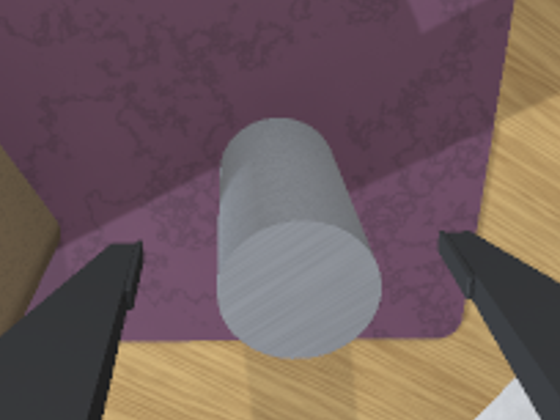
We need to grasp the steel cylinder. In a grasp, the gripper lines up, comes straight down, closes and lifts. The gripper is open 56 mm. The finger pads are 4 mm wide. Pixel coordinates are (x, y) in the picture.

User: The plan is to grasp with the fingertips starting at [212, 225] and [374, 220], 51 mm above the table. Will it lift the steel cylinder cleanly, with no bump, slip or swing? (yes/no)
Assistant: yes
